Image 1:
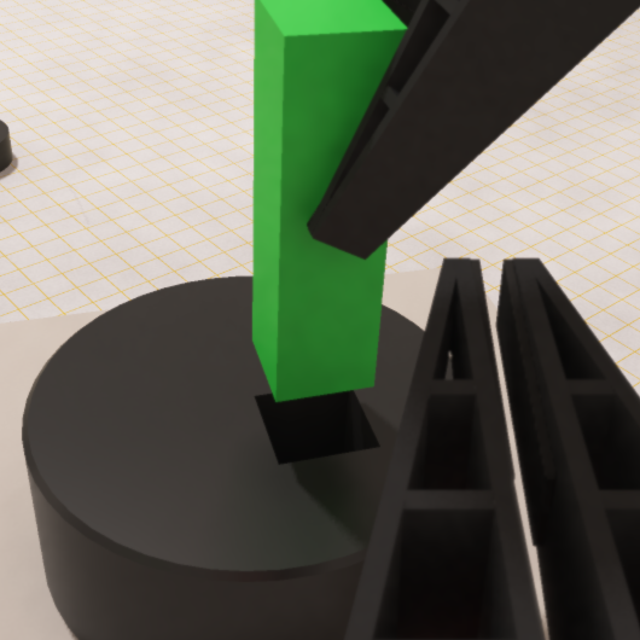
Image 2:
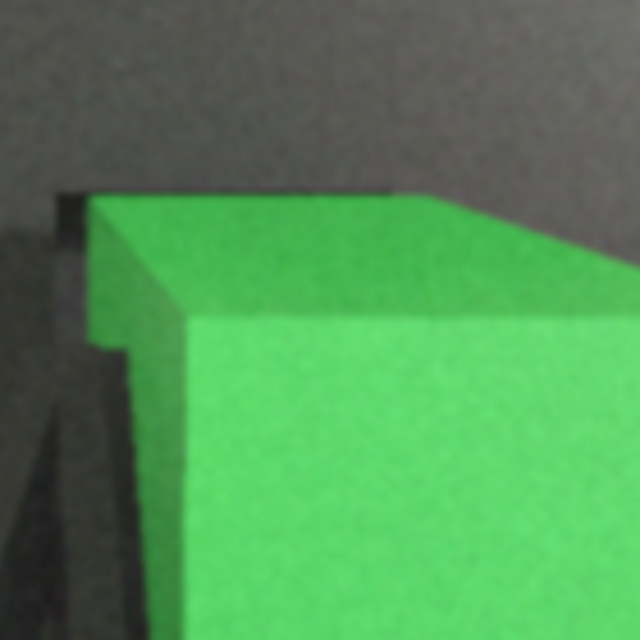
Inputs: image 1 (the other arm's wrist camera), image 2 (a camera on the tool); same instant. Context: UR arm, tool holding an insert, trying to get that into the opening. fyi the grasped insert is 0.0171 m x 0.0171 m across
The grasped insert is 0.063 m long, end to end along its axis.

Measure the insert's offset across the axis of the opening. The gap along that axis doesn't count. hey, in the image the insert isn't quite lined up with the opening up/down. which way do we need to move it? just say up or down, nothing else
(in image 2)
down
